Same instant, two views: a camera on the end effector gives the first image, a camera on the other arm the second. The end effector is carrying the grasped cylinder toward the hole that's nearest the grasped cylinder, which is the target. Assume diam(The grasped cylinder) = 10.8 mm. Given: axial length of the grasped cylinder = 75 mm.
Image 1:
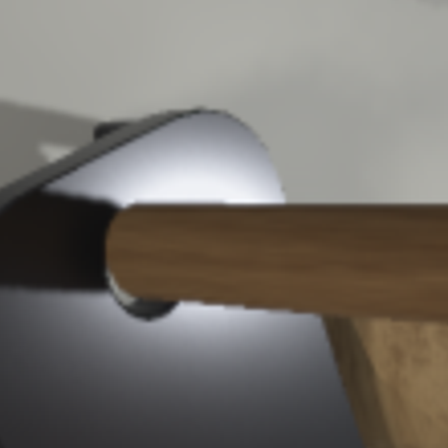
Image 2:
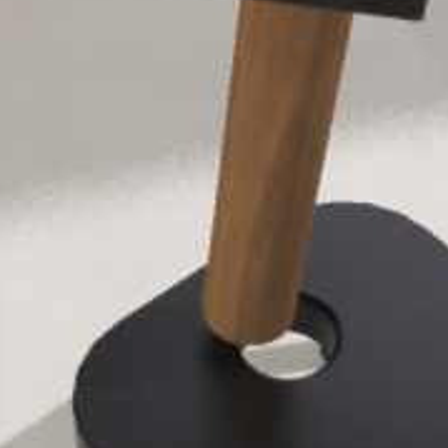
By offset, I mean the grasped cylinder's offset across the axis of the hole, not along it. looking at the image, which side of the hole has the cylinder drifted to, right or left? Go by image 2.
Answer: left
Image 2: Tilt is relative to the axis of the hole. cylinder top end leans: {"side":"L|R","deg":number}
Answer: {"side":"R","deg":5}
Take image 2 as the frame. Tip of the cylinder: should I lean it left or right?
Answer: Right.
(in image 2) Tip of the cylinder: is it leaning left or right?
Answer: Left.
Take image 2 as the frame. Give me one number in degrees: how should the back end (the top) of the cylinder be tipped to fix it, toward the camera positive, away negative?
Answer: +3°
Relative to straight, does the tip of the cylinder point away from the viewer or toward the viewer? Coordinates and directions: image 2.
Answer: toward
